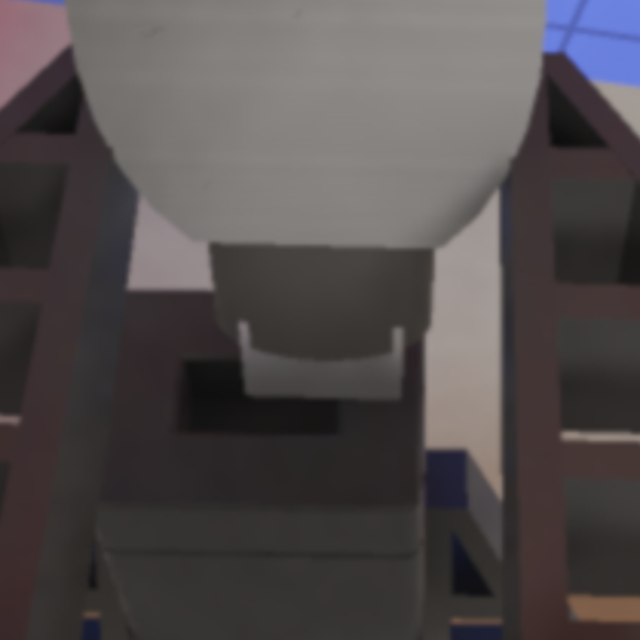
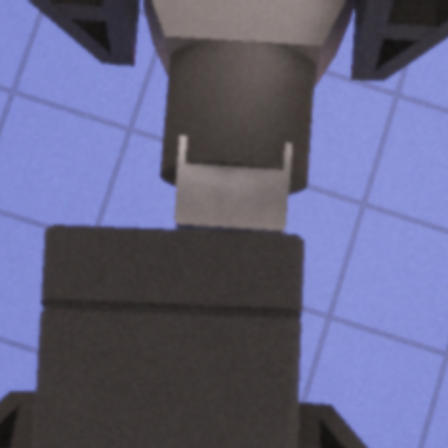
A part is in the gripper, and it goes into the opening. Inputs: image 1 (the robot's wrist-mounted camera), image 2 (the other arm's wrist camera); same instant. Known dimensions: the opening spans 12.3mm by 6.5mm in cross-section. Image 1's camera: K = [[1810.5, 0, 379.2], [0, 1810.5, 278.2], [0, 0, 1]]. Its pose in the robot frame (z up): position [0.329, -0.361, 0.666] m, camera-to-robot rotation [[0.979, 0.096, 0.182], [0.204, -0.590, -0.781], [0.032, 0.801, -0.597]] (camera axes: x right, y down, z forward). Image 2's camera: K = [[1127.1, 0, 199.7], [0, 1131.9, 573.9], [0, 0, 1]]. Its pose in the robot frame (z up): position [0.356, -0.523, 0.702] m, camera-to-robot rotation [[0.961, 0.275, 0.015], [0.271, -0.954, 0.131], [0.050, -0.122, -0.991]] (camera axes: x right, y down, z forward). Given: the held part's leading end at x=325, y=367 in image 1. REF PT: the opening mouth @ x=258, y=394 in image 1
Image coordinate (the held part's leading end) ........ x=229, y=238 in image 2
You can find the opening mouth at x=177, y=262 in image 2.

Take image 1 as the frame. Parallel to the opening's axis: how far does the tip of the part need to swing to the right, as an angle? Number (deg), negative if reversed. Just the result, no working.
2
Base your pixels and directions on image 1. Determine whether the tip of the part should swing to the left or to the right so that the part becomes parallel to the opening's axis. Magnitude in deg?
right, 2°
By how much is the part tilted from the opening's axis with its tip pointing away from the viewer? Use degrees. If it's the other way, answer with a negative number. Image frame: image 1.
-4
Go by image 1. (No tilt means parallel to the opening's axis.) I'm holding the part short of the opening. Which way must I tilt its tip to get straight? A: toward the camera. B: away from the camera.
B
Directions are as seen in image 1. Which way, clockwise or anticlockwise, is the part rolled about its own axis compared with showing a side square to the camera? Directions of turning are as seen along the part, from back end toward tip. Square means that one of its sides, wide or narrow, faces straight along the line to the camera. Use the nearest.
clockwise
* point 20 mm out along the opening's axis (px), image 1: x=234, y=247
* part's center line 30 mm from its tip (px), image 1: x=316, y=95
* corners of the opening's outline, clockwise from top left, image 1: x=182, y=357, x=340, y=358, x=336, y=432, x=175, y=430
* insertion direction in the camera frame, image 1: [0.03, 0.55, 0.84]
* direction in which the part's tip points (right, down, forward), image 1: [-0.01, 0.61, 0.80]
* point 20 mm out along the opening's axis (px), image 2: x=186, y=75
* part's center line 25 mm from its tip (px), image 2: x=245, y=18
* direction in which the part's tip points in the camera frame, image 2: [-0.07, 0.99, -0.14]
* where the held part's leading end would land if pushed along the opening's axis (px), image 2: x=228, y=266
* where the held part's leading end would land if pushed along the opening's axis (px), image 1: x=327, y=387
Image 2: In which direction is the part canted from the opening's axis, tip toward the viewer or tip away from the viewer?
toward
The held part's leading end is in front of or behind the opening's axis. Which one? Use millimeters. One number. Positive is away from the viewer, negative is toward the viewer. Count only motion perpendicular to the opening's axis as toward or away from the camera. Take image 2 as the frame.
0.6
